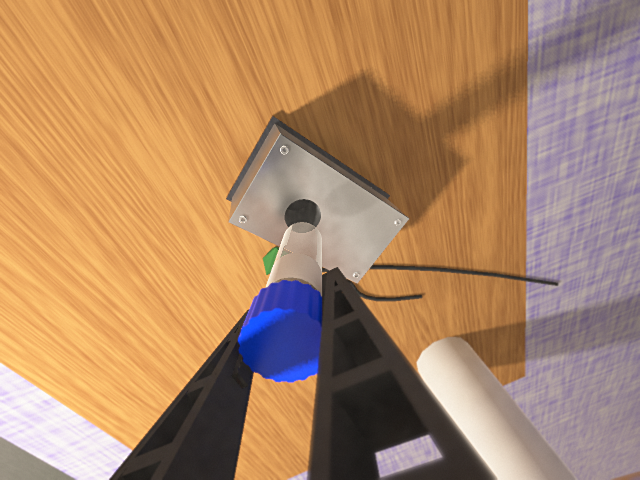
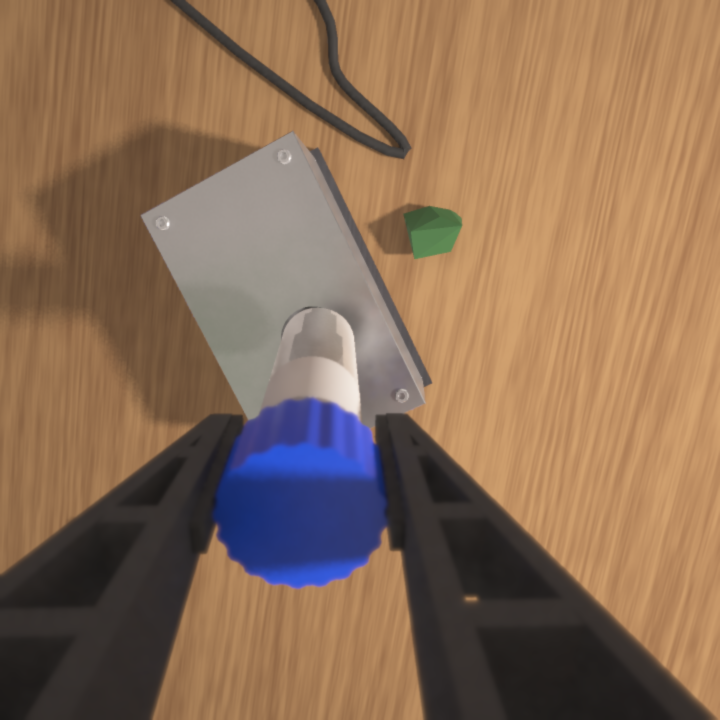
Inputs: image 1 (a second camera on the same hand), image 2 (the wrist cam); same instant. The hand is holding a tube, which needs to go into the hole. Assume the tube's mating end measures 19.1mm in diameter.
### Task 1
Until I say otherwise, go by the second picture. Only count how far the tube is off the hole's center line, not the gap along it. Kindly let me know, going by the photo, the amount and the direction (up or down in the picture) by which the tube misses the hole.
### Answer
Up, 1.9 mm

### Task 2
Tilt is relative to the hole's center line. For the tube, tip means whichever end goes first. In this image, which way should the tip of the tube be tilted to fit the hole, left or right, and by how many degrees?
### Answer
Right, 7 degrees

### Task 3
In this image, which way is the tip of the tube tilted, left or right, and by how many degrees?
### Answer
Left, 7 degrees

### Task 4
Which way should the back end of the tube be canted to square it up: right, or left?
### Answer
It should be canted left.

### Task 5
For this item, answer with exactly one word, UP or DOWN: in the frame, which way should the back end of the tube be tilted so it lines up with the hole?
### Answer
UP

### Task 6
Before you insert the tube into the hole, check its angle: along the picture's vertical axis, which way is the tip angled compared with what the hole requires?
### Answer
Up

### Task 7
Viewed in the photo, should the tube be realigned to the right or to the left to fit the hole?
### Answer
Left

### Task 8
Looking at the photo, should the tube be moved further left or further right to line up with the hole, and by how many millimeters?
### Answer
Further left, 4.7 mm
